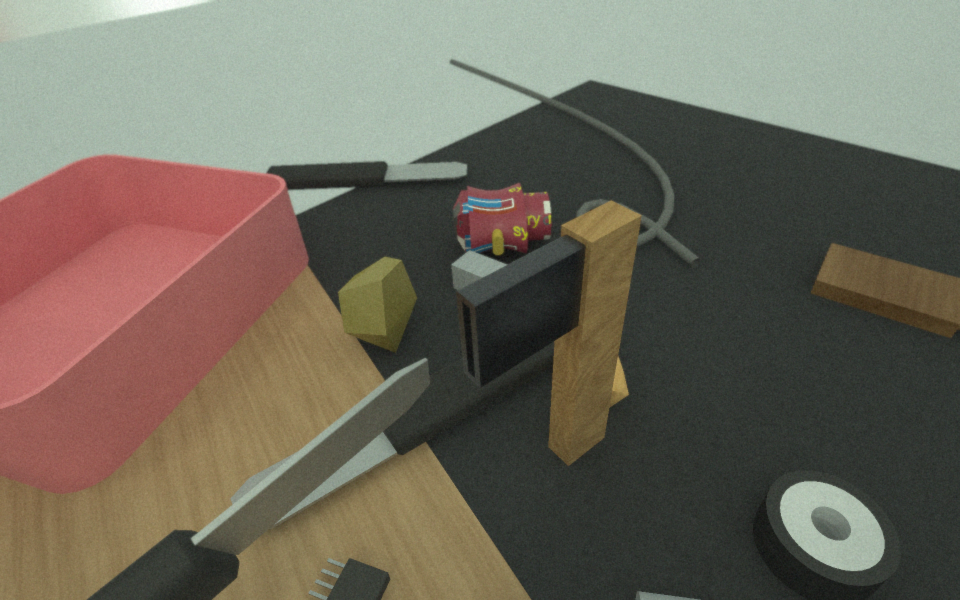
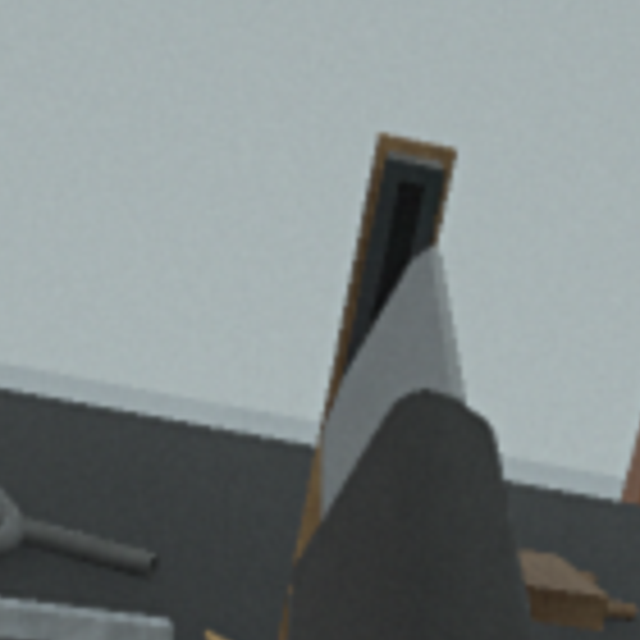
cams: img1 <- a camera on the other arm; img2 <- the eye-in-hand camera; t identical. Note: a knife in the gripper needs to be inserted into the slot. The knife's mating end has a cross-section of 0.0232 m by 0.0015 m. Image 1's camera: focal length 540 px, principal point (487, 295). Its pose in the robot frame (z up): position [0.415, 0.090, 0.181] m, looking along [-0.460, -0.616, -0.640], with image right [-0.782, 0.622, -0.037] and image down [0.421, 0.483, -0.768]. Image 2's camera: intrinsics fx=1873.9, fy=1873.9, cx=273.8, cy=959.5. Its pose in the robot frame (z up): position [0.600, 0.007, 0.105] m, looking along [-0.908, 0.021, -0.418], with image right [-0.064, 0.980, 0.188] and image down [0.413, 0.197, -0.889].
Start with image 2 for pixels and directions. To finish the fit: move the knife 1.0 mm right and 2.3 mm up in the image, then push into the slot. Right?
No. Tilt the knife's rear end 11° up in the image, pivoting on its tip. Turn it 19° counterclockwise, as seen from its rear end. Then make that move, and push it straight in.
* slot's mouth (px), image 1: (469, 342)
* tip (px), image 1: (427, 371)
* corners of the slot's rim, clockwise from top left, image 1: (461, 301), (469, 308), (475, 378), (468, 372)
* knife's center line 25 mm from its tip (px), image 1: (343, 441)
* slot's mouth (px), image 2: (389, 292)
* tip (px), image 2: (379, 323)
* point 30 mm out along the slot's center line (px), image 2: (387, 317)
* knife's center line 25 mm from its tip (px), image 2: (383, 394)
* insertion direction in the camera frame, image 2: [0.06, -0.41, 0.91]
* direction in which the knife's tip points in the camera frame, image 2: [0.03, -0.57, 0.82]
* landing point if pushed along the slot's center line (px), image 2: (380, 312)
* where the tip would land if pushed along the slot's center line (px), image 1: (468, 347)
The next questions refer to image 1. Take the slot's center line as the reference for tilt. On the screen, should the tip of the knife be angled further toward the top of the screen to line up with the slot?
No
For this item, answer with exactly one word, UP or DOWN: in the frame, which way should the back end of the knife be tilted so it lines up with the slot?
UP
